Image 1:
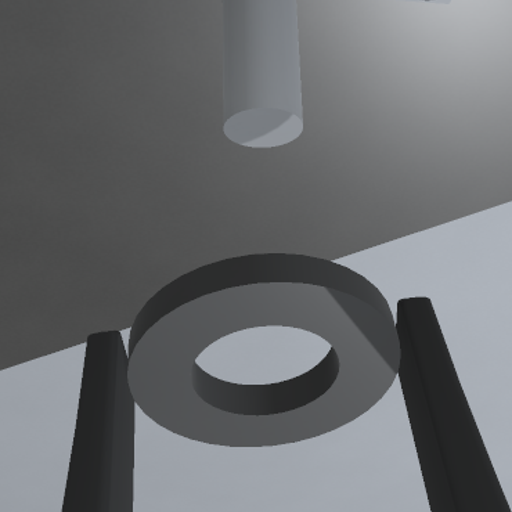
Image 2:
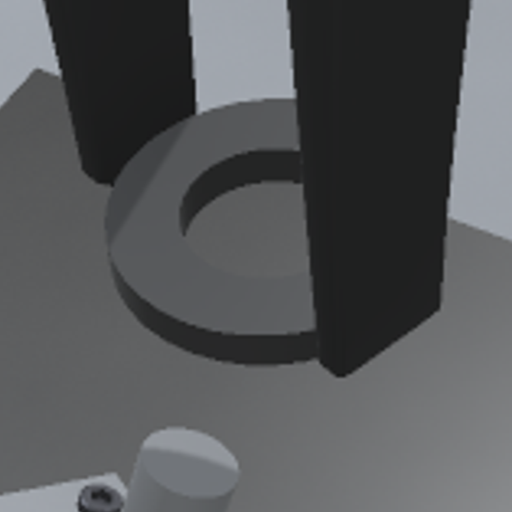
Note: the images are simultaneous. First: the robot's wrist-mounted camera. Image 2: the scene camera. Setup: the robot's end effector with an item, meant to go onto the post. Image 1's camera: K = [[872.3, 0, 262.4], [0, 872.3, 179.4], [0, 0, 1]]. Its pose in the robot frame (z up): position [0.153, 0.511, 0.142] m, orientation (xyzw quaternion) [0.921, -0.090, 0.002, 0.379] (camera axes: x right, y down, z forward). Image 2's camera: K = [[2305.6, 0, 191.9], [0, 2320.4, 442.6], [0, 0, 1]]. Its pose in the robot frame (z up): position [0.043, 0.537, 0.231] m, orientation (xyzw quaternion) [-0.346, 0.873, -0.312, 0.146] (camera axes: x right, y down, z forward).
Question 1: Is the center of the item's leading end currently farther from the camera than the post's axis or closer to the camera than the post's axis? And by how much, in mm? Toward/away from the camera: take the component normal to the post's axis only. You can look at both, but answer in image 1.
0.0 mm

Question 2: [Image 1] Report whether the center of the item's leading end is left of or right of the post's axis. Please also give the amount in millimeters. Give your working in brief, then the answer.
Leading end at x=262, y=342, post at x=263, y=128
Gap along the axis ≈ 26.9 mm
Pushed straight on, it lands at x=256, y=128
Its miss has a component of 6.7 px left
Scale that way ≈ 8.12 px/mm
Offset = 6.7 / 8.12 = 0.8 mm
Answer: 0.8 mm left

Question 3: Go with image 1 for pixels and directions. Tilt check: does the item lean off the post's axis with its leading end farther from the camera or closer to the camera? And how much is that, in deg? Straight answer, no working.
21 degrees farther
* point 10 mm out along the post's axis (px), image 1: x=265, y=202
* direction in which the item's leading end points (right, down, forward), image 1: [-0.09, -0.67, 0.74]
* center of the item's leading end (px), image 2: x=271, y=244
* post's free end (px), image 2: x=190, y=462
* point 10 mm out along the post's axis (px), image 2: x=216, y=383
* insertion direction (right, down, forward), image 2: [-0.25, 0.74, 0.62]
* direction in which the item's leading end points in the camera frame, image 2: [0.08, 0.64, 0.77]
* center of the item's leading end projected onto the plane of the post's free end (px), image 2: x=195, y=468

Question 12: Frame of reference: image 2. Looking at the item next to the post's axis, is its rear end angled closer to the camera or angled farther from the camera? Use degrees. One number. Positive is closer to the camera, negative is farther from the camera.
15

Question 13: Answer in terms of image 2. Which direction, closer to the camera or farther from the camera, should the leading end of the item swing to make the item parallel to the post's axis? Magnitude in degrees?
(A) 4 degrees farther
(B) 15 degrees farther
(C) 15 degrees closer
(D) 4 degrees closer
C

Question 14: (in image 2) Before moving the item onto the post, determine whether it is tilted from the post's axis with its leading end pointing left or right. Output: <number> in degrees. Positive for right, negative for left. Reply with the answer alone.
16
